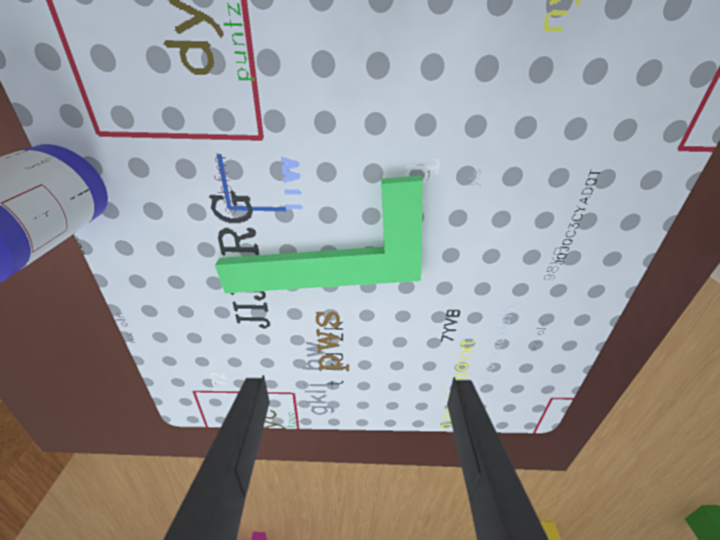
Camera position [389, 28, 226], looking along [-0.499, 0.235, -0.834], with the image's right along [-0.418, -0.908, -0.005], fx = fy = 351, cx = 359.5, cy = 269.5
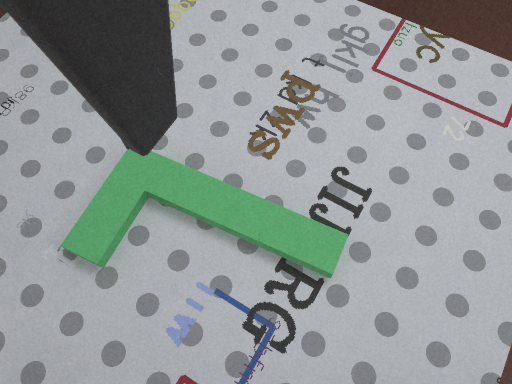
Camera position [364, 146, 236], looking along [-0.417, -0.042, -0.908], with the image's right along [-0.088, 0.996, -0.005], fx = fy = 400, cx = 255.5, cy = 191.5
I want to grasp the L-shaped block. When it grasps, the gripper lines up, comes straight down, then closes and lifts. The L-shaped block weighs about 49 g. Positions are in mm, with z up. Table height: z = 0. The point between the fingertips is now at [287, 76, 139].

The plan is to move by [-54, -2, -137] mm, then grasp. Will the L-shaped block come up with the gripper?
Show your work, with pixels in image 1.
Open fingertips: [346, 284] and [435, 284]
Their height above the table: 3 mm
Way in: a finger hits the L-shaped block at [345, 281].
Answer: No

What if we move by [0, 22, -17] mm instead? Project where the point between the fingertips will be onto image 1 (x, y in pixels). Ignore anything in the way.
[314, 370]

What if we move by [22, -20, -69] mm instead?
[377, 238]

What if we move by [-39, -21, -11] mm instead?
[438, 407]

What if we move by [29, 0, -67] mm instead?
[335, 244]

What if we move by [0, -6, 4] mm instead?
[372, 394]

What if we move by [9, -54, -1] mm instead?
[493, 328]

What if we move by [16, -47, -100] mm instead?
[423, 204]

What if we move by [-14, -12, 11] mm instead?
[402, 427]
